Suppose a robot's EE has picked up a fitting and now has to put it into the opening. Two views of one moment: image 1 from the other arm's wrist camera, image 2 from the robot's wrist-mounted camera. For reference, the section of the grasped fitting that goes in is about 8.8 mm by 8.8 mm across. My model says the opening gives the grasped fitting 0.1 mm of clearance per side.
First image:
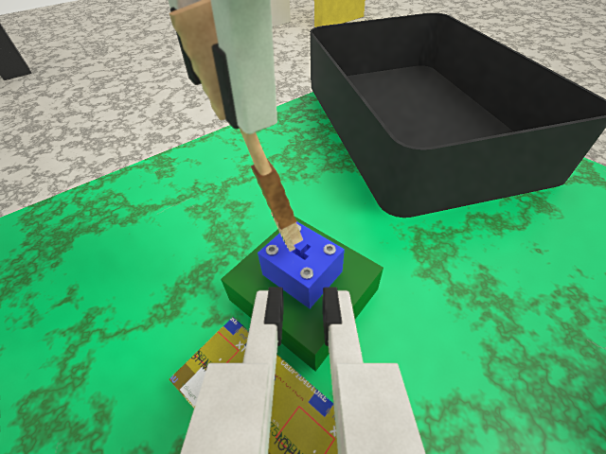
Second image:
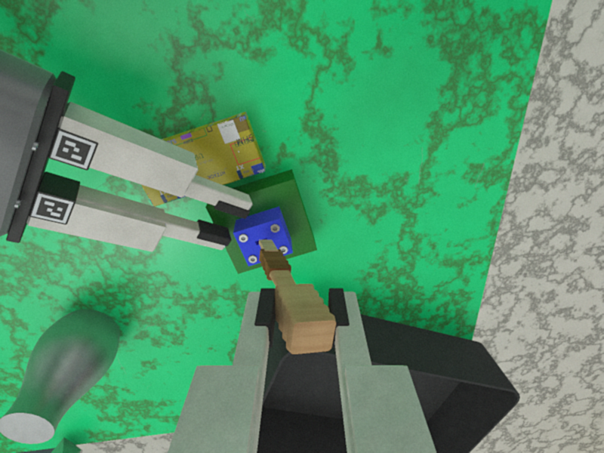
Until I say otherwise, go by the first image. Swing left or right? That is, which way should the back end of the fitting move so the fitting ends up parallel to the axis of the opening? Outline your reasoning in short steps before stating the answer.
Tip at (294, 242)
50 mm back along its center line: (259, 158)
If it were straight, that would be at (287, 161)
The difference has a component of 28.7 px left
At about 2.53 px/mm, that's 28.7 / 2.53 = 11.3 mm
Its back end leans asin(11.3 / 50) = 13° that way, so its tip points right
Answer: right

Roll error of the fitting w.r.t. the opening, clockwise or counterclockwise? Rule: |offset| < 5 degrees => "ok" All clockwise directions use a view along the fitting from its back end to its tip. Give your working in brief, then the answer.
Across its tip, its midline runs from (287, 246) to (301, 239)
Matched to the opening, that would run from (289, 248) to (299, 237)
So it's rolled about 26° clockwise
Answer: clockwise

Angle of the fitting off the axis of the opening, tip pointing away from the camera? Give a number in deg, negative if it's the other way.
-7

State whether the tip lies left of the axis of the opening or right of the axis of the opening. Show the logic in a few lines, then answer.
Tip at (294, 242), opening at (303, 250)
Gap along the axis ≈ 7.7 mm
Pushed straight in, it lands at (295, 252)
Its miss has a component of 8.3 px left
Scale that way ≈ 1.91 px/mm
Offset = 8.3 / 1.91 = 4.3 mm
Answer: left
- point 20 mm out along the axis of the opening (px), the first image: (302, 224)
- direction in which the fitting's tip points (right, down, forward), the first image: [0.27, 0.71, 0.65]
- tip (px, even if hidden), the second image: (264, 245)
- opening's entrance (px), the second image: (263, 244)
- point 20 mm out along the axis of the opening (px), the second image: (262, 260)
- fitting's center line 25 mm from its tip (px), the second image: (272, 259)
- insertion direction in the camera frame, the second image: [-0.09, -0.46, 0.88]
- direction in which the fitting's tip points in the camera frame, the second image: [-0.29, -0.31, 0.90]
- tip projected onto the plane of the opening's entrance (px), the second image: (265, 239)
